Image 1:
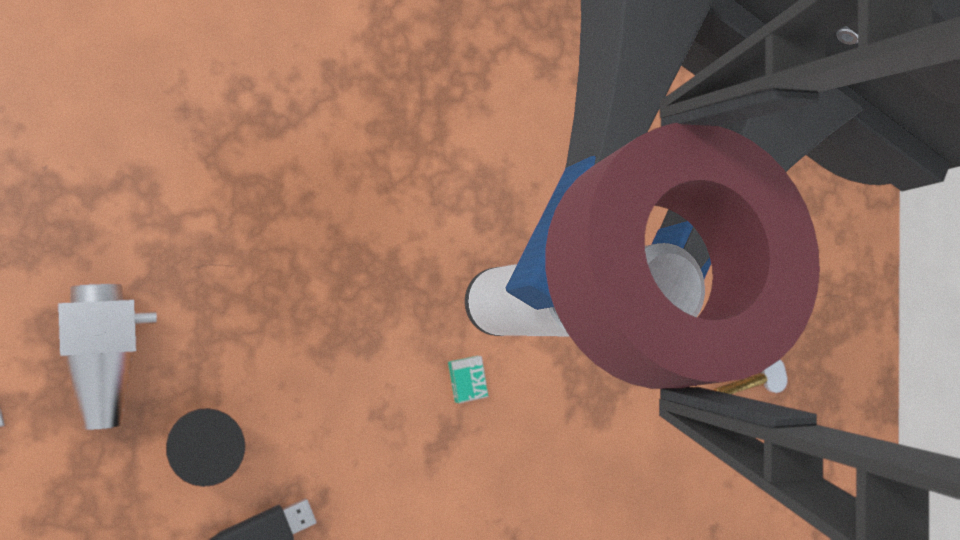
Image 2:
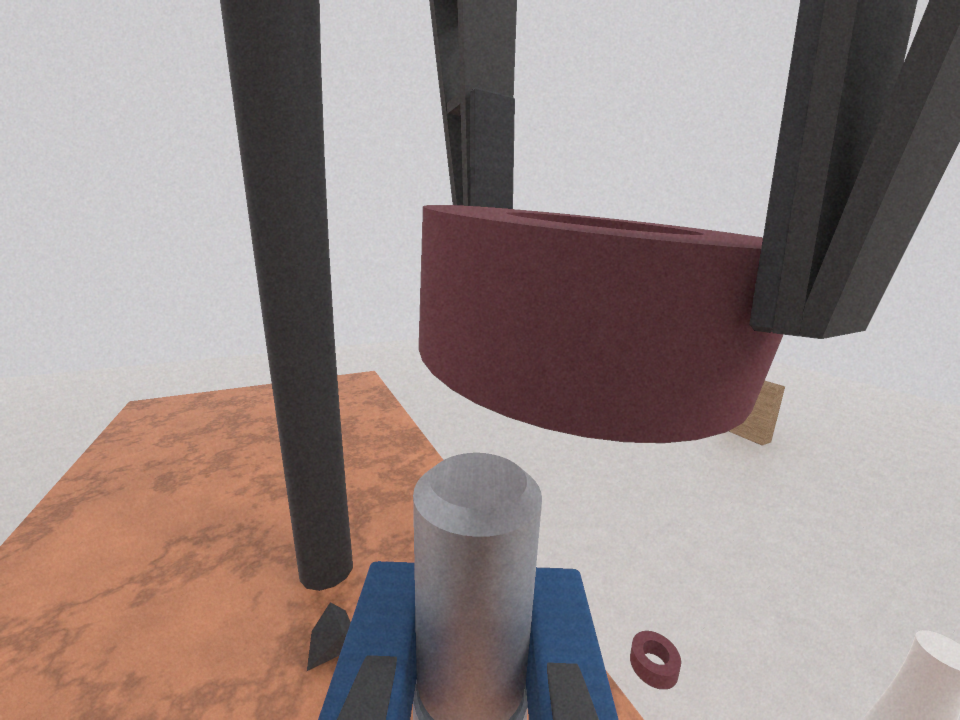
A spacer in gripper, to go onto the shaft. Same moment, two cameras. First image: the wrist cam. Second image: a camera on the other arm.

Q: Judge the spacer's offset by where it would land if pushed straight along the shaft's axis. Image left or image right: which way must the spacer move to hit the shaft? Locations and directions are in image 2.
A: Image left
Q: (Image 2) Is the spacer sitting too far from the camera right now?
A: Yes
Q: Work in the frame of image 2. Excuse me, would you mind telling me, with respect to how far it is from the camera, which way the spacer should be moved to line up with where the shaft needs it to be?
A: Nearer the camera
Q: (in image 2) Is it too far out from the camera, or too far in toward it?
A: Too far out from the camera, 5 mm.
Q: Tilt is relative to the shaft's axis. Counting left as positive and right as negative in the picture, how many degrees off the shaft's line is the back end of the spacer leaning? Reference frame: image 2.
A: -4°
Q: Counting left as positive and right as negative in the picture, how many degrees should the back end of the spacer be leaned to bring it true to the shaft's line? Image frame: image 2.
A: 4°
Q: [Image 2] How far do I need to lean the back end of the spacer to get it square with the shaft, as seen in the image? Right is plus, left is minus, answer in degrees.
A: -4°
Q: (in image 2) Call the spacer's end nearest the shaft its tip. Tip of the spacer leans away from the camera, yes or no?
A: Yes
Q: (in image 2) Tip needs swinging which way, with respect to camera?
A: Toward the camera.
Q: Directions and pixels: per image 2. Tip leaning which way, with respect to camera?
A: Away from the camera.
